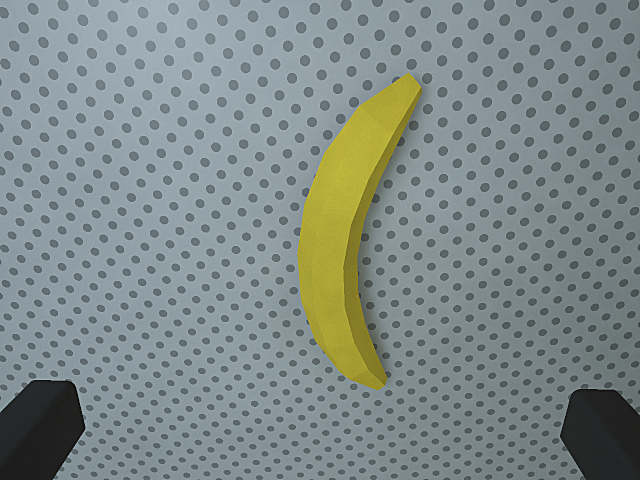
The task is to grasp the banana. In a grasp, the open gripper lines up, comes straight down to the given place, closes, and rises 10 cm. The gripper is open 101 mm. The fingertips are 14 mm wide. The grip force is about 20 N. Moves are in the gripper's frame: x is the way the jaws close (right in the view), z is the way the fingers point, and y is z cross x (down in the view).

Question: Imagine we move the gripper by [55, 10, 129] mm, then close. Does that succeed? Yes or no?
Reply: No

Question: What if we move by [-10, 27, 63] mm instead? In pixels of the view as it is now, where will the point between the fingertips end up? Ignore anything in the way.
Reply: [293, 343]

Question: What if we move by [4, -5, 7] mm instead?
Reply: [342, 370]

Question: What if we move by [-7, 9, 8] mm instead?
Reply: [289, 416]

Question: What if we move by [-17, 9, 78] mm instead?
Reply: [278, 277]
